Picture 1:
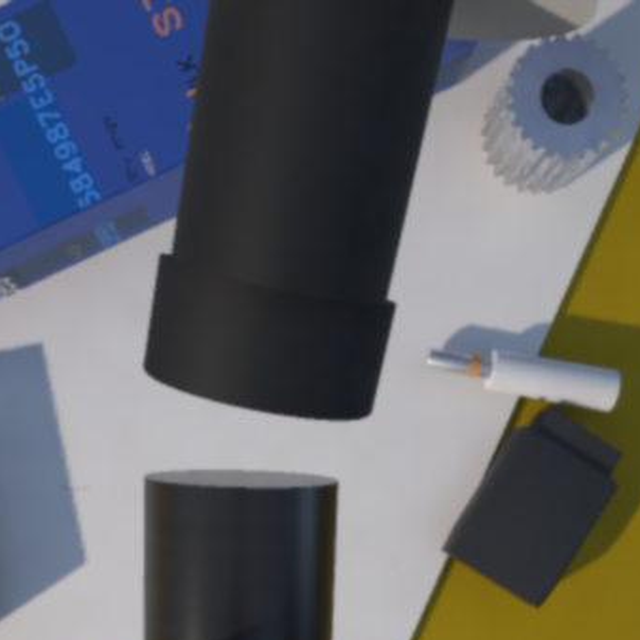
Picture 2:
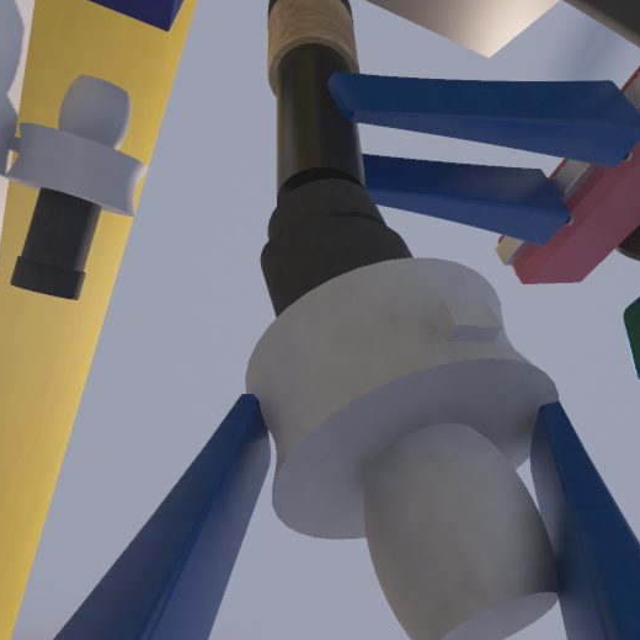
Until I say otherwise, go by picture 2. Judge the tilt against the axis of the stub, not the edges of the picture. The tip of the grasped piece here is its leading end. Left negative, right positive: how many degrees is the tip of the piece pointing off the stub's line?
-12°
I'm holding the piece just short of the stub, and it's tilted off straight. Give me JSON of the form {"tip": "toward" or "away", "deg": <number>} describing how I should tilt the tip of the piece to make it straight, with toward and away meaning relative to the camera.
{"tip": "toward", "deg": 5}
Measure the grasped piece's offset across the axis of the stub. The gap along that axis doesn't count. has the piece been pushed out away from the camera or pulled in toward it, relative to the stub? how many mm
pulled in toward the camera, 2 mm
